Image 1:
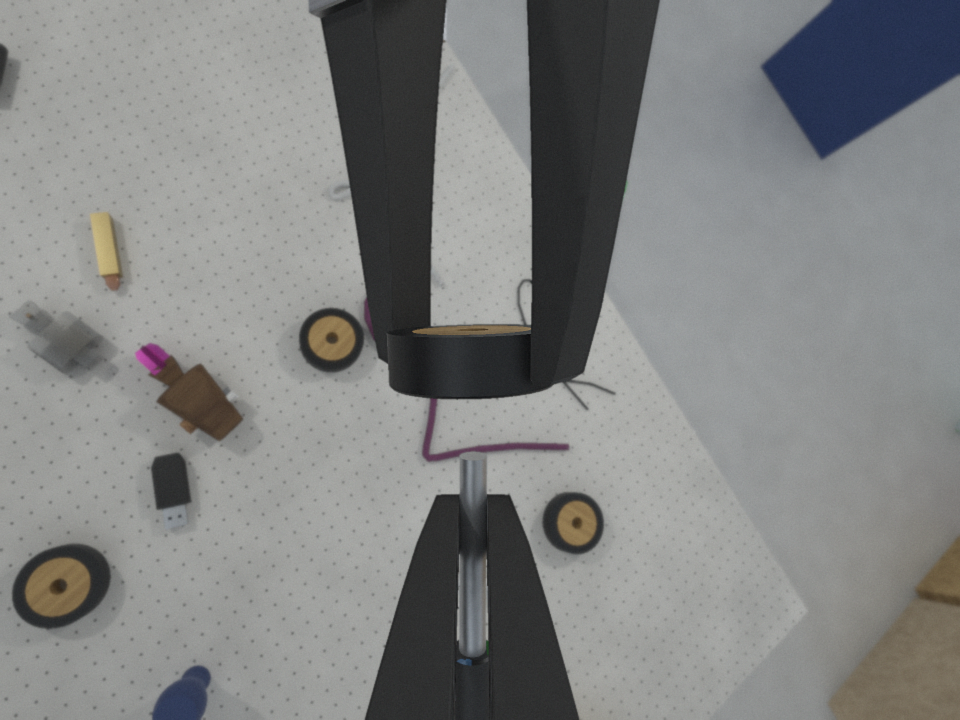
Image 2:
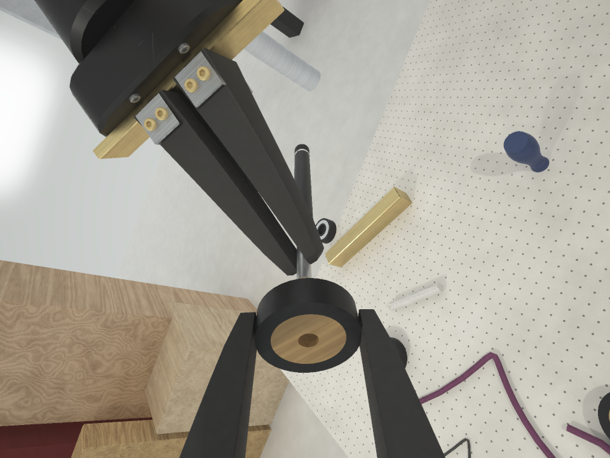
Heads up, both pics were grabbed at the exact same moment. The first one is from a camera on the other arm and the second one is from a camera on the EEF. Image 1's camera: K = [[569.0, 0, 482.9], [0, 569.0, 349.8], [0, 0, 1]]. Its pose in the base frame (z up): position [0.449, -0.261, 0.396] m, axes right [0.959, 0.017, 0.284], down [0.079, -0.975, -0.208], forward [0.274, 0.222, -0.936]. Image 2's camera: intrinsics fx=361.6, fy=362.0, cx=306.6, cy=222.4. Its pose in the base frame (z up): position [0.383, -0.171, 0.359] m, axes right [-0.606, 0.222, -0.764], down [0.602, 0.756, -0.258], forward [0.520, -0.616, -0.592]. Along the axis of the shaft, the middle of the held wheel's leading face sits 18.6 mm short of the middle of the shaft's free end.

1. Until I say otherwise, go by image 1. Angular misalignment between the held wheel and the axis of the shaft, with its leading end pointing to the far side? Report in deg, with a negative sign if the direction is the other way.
-1
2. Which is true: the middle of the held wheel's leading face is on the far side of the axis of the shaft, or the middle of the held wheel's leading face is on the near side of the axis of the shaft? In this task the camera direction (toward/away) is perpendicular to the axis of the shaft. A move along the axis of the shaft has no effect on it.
Far side
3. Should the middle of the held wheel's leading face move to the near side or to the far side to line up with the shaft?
Near side
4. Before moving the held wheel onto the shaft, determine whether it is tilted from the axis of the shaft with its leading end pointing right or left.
Right
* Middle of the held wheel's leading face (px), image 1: (473, 383)
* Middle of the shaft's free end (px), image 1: (473, 456)
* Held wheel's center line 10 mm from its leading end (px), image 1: (472, 344)
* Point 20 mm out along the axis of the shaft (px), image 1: (473, 379)
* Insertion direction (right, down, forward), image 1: [-0.01, 0.99, 0.13]
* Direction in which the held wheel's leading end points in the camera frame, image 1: [0.02, 0.99, 0.11]
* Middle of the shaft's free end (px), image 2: (304, 281)
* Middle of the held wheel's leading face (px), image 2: (306, 313)
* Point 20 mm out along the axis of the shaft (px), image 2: (304, 314)
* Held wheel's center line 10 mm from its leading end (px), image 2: (308, 332)
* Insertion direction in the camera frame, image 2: [-0.02, -0.56, 0.83]
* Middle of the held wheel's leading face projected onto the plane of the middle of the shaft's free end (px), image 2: (306, 283)
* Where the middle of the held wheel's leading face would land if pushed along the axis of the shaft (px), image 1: (473, 454)
